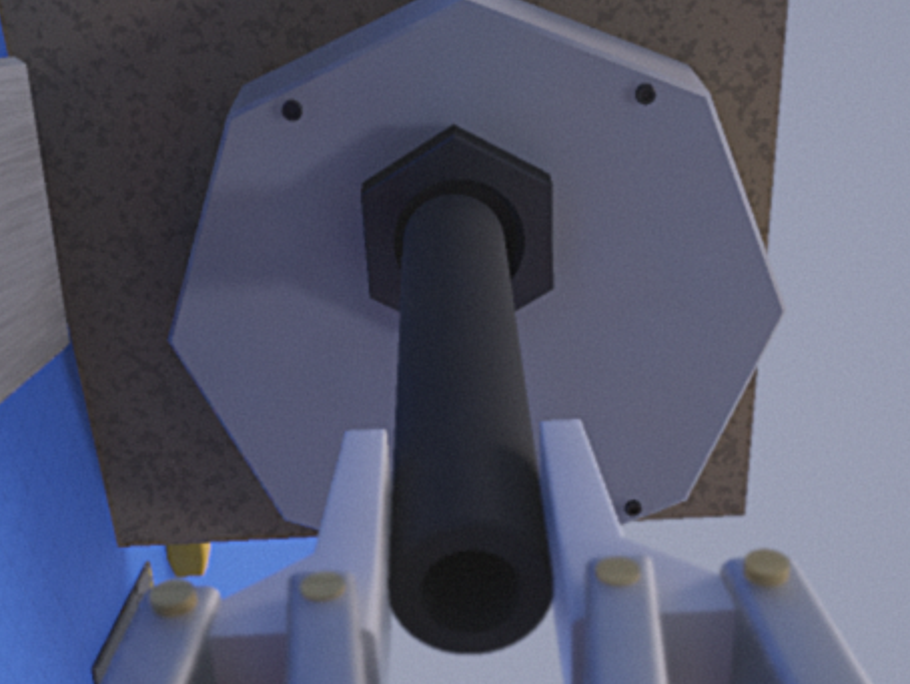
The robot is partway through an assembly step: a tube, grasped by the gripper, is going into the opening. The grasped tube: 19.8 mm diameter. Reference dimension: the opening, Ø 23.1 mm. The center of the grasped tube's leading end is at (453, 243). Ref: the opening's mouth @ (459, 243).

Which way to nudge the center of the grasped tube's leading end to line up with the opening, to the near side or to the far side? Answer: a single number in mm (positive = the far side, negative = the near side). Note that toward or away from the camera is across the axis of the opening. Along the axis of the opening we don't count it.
1
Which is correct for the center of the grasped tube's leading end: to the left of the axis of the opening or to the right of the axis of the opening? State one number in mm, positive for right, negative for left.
-1
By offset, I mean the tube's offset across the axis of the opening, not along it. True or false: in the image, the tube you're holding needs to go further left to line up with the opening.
False
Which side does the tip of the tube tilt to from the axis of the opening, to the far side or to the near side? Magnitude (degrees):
0°
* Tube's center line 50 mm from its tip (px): (459, 353)
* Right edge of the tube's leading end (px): (504, 240)
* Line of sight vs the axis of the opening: 20°
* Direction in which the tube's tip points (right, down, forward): [-0.04, -0.51, 0.86]
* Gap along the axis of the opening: 1 mm
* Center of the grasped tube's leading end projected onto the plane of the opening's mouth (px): (453, 241)
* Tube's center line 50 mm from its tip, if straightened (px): (459, 352)
